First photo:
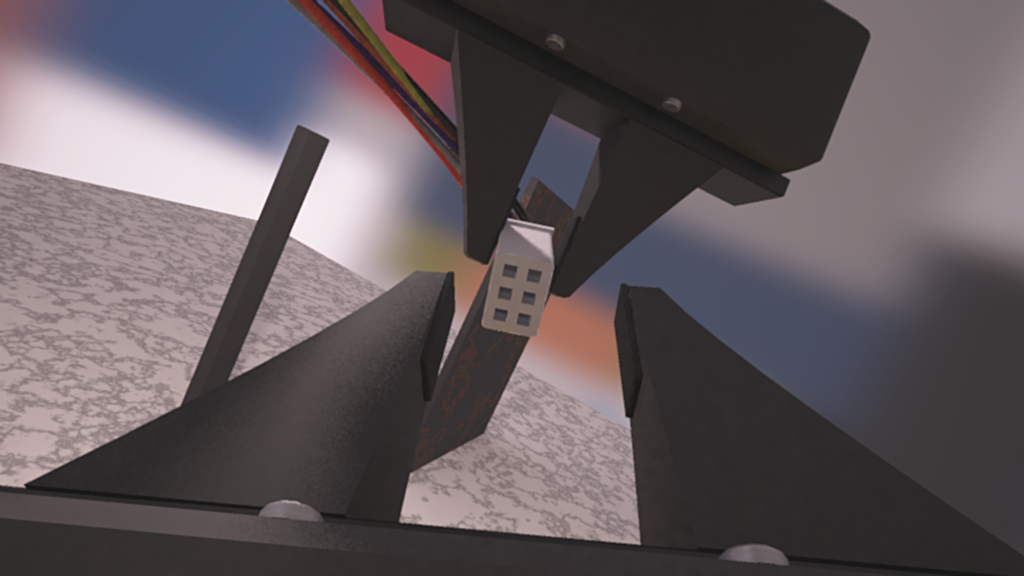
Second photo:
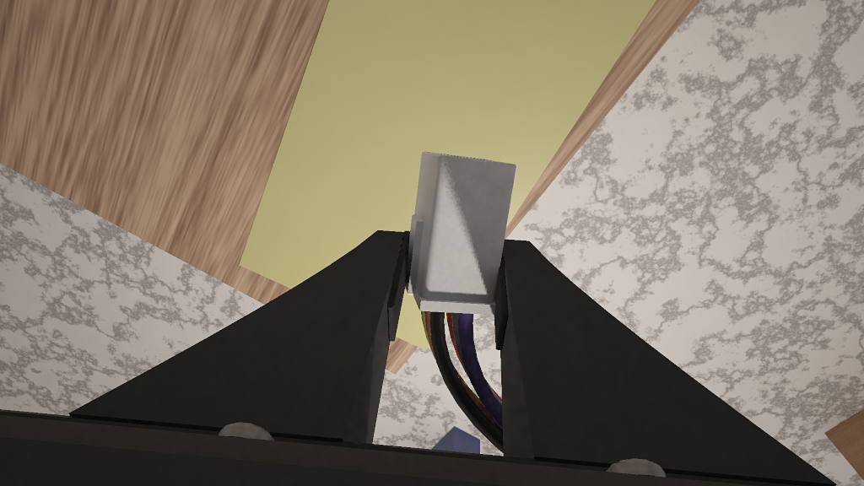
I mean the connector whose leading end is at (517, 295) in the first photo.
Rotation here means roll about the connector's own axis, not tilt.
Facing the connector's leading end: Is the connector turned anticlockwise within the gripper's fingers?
yes
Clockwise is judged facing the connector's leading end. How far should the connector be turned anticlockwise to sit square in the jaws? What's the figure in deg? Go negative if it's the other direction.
-14
